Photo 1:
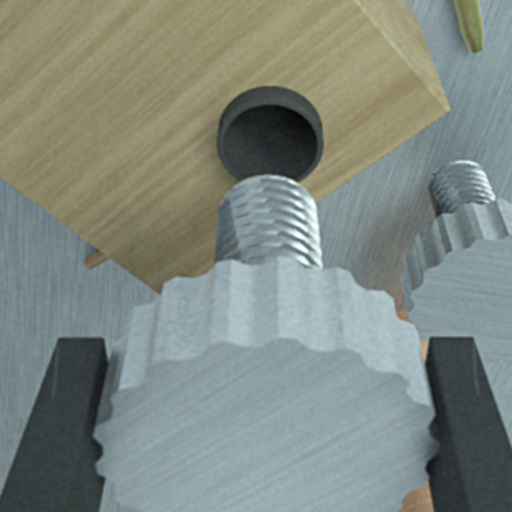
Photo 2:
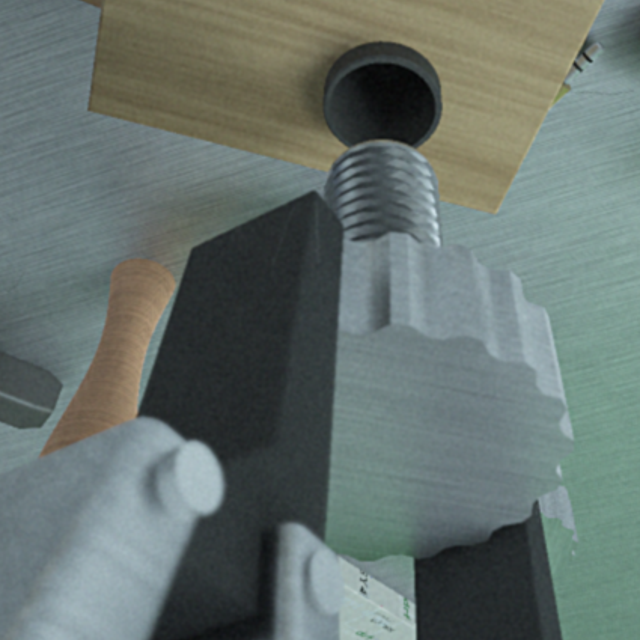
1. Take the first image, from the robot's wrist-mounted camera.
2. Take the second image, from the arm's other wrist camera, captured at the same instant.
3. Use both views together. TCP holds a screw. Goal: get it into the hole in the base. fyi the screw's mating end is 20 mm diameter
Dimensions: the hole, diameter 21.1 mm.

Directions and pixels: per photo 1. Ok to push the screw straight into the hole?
Yes. It's lined up and straight, so push it straight in.
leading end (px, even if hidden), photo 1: (268, 214)
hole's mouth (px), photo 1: (270, 146)
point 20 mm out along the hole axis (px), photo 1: (270, 199)
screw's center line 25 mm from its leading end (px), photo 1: (268, 301)
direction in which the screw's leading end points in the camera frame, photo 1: [-0.04, -0.62, 0.78]
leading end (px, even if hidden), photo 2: (381, 183)
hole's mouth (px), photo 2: (382, 109)
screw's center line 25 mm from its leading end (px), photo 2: (381, 282)
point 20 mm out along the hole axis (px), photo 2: (382, 168)
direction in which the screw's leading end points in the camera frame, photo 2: [-0.04, -0.62, 0.78]
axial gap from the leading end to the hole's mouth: 25 mm
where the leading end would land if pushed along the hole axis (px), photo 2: (381, 107)
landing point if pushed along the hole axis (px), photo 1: (268, 146)
